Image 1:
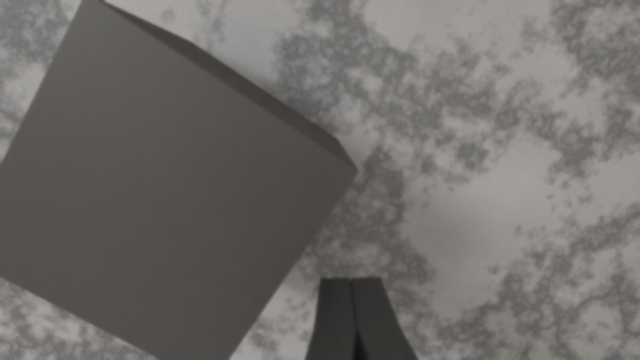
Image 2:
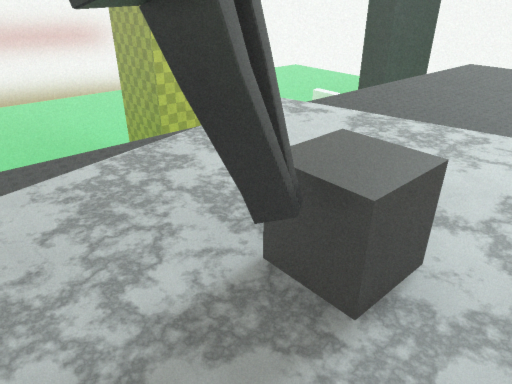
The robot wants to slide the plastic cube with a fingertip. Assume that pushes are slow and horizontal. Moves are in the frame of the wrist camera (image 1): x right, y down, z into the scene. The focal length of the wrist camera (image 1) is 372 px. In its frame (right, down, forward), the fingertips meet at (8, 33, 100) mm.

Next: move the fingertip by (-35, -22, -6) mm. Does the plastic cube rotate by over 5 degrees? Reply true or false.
false
